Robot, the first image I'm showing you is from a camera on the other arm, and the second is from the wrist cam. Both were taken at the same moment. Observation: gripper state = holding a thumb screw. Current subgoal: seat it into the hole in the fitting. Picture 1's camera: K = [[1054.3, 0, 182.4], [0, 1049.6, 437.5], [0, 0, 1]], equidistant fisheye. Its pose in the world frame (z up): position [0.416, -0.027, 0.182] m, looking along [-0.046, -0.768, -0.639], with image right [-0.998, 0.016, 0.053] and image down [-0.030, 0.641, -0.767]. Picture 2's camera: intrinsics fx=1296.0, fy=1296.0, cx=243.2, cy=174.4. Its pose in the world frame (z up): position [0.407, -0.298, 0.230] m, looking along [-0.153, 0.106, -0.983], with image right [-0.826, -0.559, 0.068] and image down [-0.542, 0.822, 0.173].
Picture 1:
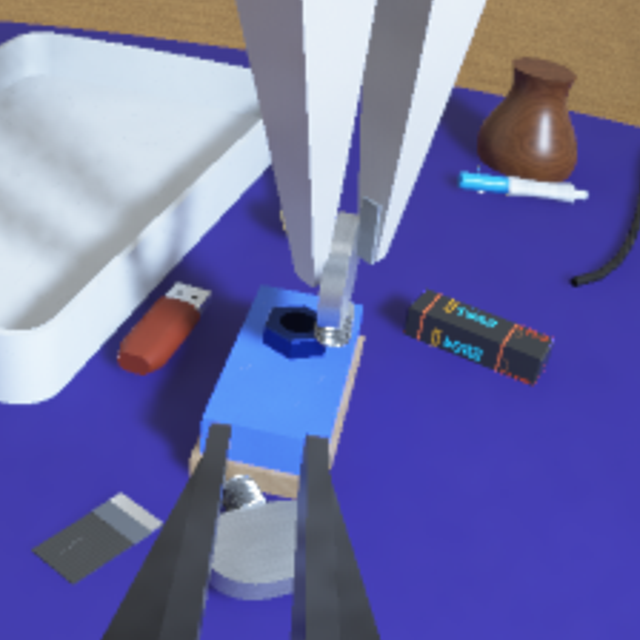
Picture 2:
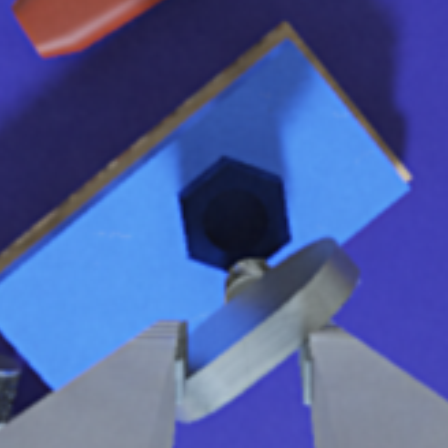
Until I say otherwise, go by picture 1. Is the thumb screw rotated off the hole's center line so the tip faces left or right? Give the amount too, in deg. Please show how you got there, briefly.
Tip at [333, 337]
30 mm back along its center line: [343, 244]
If it were straight, that would be at [348, 241]
The difference has a component of 4.5 px left
At about 3.92 px/mm, that's 4.5 / 3.92 = 1.1 mm
Its back end leans asin(1.1 / 30) = 2° that way, so its tip points right
So: right, 2°
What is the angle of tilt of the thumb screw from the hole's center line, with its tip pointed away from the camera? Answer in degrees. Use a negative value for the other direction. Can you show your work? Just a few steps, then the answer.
Tip at [333, 337]
30 mm back along its center line: [343, 244]
If it were straight, that would be at [348, 241]
The difference has a component of 3.2 px toward the camera
At about 1.83 px/mm, that's 3.2 / 1.83 = 1.7 mm
Its back end leans asin(1.7 / 30) = 3° that way, so its tip points away from the camera
So: 3
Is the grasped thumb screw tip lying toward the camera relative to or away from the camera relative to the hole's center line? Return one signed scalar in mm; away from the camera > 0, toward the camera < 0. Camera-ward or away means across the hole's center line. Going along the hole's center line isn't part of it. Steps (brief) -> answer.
Picture 1: tip at [333, 337], hole at [298, 322]
Picture 2: tip at [253, 287], hole at [235, 221]
Let g be the gap along the axis, d the offset away from picture 1's camera, and s the offset to the right in picture 1
s ≈ 9.9 mm
In picture 1 it looks -2.7 mm out along the axis: 0.84 g + 0.54 d - 0.01 s = -2.7
In picture 2 it looks -0.2 mm across the axis (right is positive): 0.88 d + 0.47 s = -0.2
Solving: g = 0.4 mm, d = -5.5 mm
So: -5.5
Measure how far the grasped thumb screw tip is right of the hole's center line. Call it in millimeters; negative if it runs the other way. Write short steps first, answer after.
Tip at [333, 337], hole at [298, 322]
Gap along the axis ≈ 0.5 mm
Pushed straight in, it lands at [332, 338]
Its miss has a component of 36.1 px right
Scale that way ≈ 3.65 px/mm
Offset = 36.1 / 3.65 = 9.9 mm
So: 9.9
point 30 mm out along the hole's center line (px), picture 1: [311, 227]
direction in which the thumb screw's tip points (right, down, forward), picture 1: [0.00, 0.74, 0.68]
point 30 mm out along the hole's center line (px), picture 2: [249, 266]
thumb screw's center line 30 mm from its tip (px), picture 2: [255, 345]
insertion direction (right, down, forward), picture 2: [-0.07, -0.17, 0.98]
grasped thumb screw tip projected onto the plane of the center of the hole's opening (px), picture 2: [253, 286]
